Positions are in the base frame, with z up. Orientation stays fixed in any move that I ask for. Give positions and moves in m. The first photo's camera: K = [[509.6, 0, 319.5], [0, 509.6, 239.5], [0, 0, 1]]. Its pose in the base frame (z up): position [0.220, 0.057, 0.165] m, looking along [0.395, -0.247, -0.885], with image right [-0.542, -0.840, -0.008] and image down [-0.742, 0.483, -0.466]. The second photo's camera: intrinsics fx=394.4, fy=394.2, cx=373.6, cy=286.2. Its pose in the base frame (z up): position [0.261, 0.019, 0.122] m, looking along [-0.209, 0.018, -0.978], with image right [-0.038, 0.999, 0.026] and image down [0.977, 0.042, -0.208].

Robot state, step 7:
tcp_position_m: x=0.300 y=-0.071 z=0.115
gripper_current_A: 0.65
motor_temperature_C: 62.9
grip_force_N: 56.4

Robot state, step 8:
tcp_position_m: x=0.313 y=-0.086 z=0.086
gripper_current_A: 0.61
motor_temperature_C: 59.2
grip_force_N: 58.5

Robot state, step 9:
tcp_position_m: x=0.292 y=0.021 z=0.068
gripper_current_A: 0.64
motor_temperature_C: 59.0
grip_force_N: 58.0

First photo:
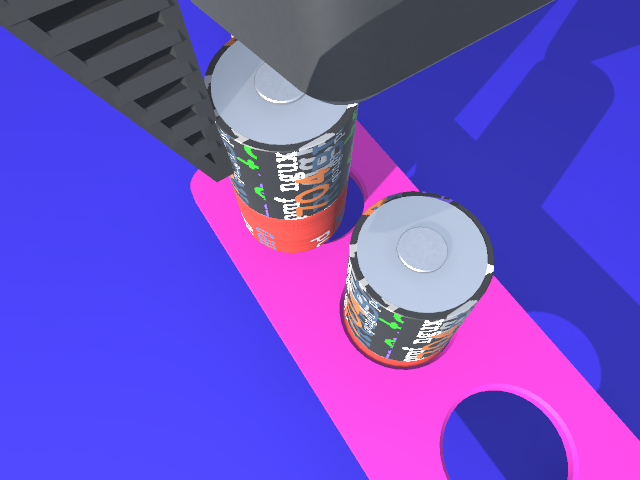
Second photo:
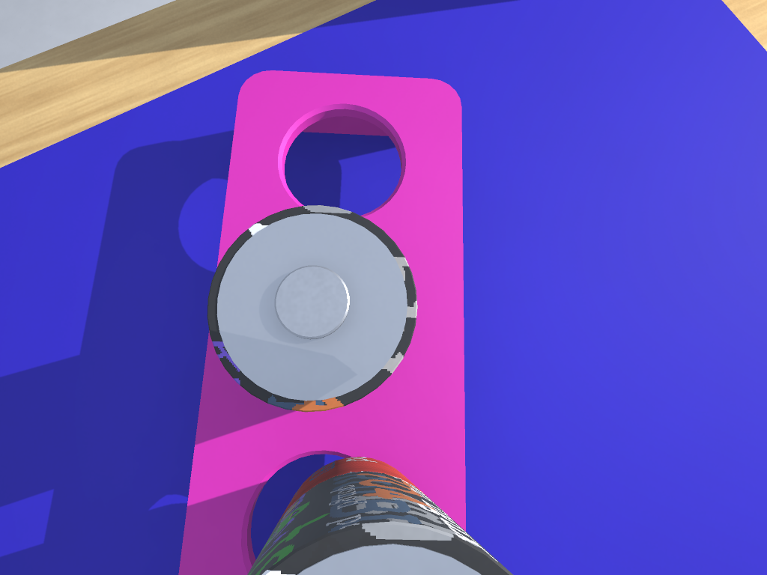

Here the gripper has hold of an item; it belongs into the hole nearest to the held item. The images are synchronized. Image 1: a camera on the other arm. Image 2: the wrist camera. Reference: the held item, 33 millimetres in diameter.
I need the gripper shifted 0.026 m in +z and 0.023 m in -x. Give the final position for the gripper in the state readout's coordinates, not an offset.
x=0.269 y=0.021 z=0.094
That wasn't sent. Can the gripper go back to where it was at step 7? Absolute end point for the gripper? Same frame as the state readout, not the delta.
x=0.300 y=-0.071 z=0.115
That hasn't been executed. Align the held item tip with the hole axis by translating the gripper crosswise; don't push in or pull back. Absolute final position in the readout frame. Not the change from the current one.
x=0.293 y=0.013 z=0.068
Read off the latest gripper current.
0.64 A
